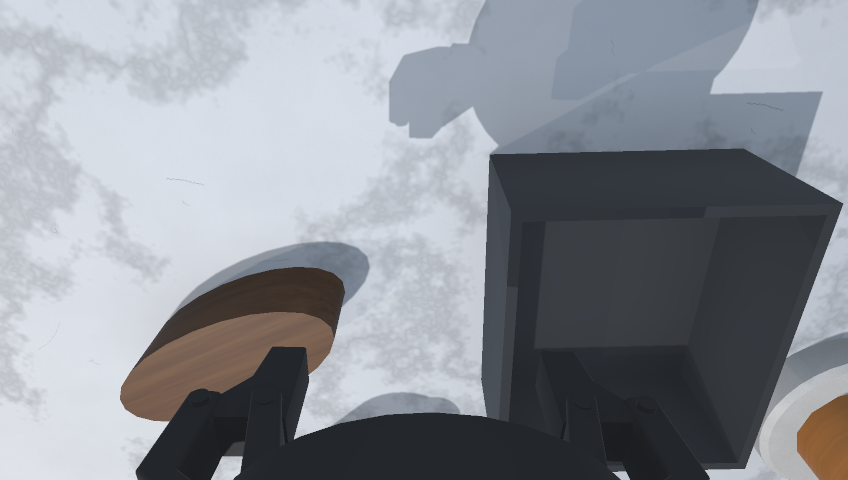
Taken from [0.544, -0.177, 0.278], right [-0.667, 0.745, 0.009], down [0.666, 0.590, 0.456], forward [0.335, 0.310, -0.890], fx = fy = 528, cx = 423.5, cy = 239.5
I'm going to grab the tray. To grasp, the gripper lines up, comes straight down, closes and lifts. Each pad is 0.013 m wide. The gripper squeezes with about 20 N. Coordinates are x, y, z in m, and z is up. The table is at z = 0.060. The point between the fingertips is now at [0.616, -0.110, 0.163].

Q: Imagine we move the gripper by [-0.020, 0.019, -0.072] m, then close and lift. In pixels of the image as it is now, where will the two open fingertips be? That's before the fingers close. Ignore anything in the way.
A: [409, 238] and [569, 242]

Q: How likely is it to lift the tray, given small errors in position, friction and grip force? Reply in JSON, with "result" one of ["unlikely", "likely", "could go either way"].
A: {"result": "likely"}
